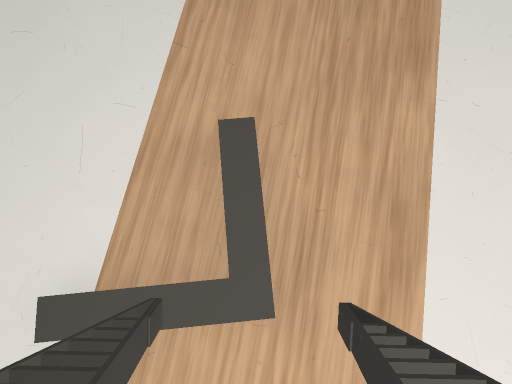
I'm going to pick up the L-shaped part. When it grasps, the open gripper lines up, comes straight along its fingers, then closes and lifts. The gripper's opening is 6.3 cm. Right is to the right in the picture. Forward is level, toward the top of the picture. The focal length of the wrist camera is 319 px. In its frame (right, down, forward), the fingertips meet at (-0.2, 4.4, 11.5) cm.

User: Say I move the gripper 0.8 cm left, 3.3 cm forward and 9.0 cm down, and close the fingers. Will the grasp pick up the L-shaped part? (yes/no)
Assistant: yes

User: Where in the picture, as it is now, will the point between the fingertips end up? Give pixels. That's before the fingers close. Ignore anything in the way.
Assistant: (238, 245)

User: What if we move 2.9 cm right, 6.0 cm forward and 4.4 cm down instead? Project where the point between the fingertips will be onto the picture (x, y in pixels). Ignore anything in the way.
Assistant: (304, 186)

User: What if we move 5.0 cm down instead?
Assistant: (250, 302)

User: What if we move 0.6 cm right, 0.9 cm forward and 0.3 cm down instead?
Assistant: (267, 286)

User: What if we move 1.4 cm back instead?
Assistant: (250, 355)
